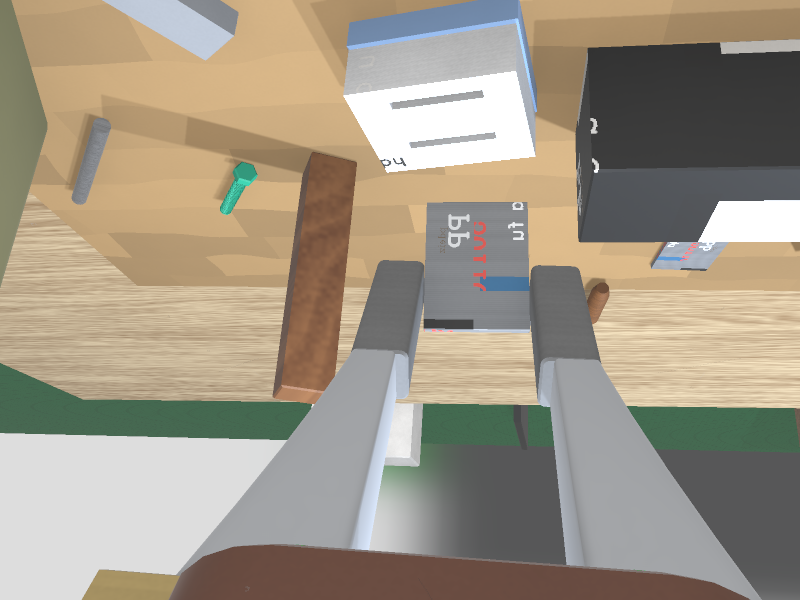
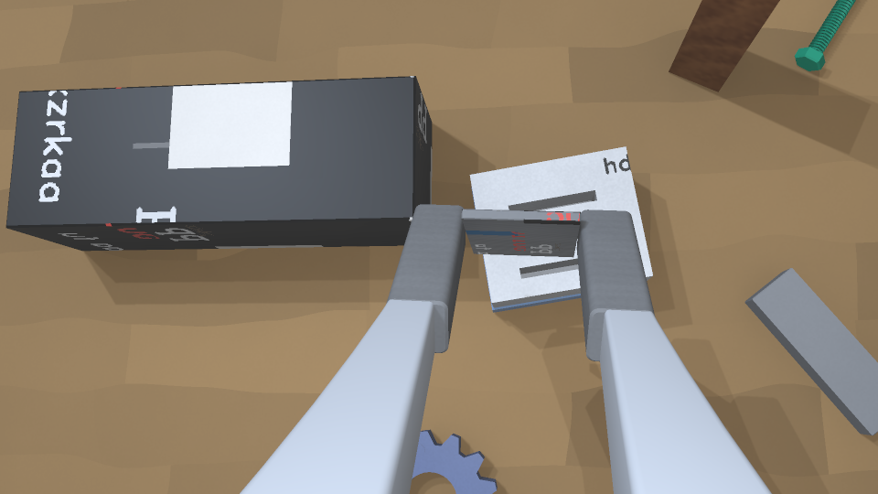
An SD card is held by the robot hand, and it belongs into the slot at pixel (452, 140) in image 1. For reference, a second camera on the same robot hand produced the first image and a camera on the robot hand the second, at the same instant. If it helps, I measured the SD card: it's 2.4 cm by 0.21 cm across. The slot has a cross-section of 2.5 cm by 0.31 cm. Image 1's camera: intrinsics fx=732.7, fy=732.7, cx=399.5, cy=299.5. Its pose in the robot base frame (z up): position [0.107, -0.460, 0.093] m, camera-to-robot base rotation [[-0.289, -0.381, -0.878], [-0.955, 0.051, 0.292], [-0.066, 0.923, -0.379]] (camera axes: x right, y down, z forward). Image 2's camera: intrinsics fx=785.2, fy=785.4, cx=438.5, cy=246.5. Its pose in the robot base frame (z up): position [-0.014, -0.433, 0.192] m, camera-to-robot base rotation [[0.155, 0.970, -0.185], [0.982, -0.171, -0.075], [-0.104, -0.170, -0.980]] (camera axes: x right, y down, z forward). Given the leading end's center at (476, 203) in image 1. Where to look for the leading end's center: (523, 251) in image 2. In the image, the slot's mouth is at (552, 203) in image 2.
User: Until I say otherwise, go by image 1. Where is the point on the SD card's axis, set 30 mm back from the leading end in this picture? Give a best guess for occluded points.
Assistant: (476, 322)
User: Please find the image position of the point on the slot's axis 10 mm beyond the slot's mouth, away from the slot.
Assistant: (450, 170)
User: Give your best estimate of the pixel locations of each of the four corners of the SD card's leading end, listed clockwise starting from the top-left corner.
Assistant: (426, 201), (527, 201), (526, 205), (427, 205)
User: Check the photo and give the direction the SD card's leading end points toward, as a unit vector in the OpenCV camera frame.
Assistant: [0.04, -0.95, 0.32]
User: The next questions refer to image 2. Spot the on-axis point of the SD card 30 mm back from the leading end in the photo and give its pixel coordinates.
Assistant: (520, 217)
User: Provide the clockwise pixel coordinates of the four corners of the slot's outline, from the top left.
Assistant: (508, 205), (595, 190), (597, 200), (510, 215)
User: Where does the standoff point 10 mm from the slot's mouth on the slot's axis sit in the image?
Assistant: (553, 194)
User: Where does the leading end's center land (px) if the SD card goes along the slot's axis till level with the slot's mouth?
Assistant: (523, 270)
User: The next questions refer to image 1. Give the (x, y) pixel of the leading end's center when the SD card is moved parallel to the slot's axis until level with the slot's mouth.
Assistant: (480, 96)
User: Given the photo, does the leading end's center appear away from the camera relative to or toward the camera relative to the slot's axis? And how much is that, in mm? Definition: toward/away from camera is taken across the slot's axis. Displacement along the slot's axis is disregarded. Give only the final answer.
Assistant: Toward, 20 mm
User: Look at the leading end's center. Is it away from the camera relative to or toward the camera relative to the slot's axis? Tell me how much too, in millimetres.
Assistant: Toward, 20 mm
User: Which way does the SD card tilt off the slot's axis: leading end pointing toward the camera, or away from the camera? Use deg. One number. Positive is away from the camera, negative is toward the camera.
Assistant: -4
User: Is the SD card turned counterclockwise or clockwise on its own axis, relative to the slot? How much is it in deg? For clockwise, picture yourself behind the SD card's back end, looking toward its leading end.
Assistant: Clockwise, 12°
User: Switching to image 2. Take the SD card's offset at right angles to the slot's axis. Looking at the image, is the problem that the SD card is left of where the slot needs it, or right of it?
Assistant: It's left of it.
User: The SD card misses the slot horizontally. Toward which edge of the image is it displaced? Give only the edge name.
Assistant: left
